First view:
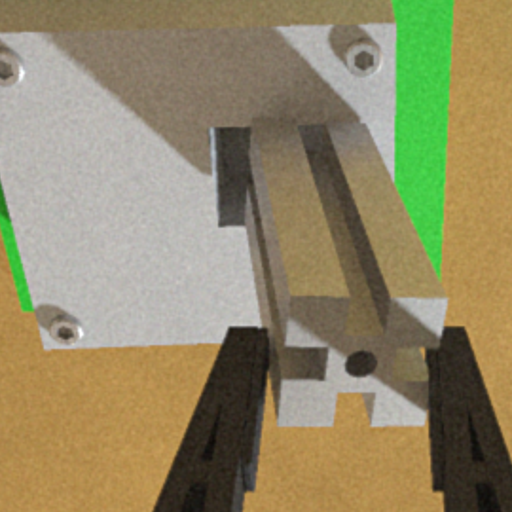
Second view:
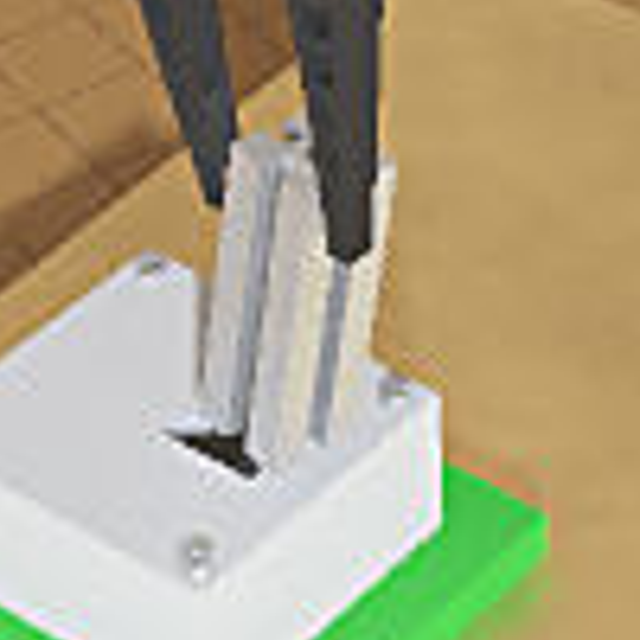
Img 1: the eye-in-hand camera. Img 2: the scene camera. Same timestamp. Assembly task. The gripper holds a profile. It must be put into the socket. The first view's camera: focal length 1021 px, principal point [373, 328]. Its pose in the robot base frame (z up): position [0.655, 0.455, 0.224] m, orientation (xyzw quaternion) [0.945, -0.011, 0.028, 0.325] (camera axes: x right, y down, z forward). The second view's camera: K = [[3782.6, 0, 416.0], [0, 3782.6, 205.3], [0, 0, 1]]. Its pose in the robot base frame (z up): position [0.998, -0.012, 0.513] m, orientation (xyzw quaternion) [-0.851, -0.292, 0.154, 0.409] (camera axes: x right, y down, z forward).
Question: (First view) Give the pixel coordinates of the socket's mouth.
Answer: [269, 177]

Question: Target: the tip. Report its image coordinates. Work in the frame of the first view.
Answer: [304, 173]

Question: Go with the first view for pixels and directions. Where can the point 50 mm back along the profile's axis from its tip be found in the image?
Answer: [347, 318]

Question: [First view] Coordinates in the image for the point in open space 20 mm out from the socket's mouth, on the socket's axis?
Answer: [267, 237]

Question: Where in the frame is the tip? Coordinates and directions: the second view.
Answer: [277, 423]

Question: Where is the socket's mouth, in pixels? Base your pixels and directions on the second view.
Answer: [243, 426]

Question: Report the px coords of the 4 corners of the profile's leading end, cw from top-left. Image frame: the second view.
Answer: [198, 414], [281, 372], [355, 432], [272, 475]

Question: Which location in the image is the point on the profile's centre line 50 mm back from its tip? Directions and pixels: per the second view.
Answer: [307, 205]

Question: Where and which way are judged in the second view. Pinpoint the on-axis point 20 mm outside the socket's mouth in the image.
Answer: [237, 341]

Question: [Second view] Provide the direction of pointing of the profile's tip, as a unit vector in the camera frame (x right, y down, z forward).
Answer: [-0.13, 0.78, 0.61]

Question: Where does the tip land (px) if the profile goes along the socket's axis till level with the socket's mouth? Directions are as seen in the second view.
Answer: [277, 434]

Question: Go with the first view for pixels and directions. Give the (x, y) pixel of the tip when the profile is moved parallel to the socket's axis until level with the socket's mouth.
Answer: [304, 165]

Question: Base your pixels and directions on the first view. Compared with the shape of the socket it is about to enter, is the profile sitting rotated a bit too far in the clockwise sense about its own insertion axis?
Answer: Yes

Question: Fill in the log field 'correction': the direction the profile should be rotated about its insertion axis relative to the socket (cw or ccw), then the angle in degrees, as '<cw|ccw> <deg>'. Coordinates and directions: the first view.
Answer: ccw 8

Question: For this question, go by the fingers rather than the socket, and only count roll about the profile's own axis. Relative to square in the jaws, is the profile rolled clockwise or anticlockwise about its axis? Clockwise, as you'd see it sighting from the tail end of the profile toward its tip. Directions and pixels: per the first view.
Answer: Clockwise

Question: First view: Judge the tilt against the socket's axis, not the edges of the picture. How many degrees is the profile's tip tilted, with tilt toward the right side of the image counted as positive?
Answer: -6°

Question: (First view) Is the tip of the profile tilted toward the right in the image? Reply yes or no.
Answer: no

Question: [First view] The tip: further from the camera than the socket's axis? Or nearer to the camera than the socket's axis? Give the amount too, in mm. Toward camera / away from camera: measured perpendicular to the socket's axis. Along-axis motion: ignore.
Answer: Nearer, 2.5 mm

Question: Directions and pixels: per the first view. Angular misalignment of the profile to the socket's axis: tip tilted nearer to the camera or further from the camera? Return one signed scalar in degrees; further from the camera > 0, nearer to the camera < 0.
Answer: +6

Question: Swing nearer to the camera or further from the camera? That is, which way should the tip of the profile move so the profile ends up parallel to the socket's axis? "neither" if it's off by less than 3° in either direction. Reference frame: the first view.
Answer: Nearer

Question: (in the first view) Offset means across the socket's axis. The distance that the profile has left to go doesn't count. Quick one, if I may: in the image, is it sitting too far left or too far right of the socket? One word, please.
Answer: right

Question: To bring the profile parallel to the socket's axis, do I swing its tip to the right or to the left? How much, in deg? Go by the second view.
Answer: Right, 9°

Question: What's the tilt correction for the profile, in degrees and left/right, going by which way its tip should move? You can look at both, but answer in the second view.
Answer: 9° right

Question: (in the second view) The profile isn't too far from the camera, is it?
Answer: No, it isn't.
